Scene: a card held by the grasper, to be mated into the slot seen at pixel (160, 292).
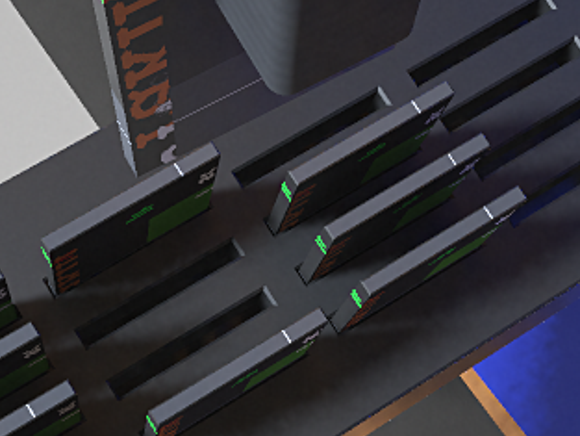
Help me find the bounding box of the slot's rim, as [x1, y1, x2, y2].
[77, 240, 241, 346]
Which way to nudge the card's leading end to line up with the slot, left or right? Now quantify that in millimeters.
5.5 mm left
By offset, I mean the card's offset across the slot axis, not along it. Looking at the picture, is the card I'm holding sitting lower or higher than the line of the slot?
lower
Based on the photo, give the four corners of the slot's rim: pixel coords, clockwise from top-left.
(77, 330), (231, 240), (241, 254), (87, 346)
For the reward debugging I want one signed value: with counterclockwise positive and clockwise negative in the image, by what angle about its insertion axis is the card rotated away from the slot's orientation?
-4°
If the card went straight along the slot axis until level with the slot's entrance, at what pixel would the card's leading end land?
(201, 299)
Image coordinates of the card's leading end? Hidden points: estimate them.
(261, 102)
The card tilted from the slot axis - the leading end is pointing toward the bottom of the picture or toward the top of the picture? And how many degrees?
3 degrees down
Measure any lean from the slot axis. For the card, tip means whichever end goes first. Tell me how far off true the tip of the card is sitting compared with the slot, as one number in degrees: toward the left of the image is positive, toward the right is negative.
-6°
